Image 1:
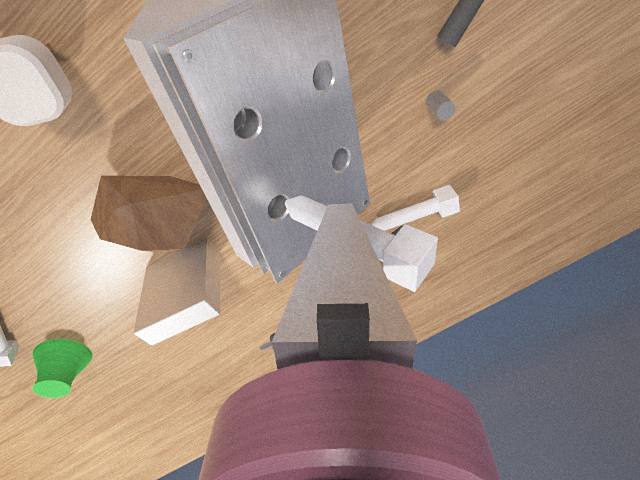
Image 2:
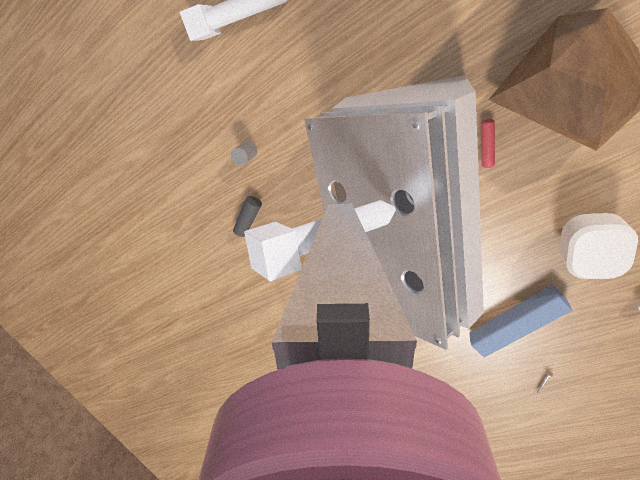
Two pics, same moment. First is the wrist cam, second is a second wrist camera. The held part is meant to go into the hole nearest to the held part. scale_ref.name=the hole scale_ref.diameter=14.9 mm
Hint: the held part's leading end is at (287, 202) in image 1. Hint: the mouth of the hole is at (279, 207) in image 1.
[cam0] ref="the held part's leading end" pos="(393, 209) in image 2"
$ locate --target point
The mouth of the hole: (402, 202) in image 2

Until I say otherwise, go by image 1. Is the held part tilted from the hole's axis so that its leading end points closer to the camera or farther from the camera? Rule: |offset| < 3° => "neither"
Closer
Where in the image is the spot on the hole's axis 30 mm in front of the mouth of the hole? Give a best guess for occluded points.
(314, 226)
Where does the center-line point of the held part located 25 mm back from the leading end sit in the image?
(321, 217)
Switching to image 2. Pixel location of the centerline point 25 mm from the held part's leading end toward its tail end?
(359, 220)
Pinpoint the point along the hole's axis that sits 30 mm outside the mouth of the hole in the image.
(367, 223)
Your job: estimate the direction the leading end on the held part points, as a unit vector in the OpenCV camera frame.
[0.82, -0.29, 0.49]
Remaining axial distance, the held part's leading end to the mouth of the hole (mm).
4 mm
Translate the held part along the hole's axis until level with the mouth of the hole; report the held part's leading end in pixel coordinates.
(397, 206)
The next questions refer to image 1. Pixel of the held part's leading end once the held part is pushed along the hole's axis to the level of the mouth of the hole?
(282, 200)
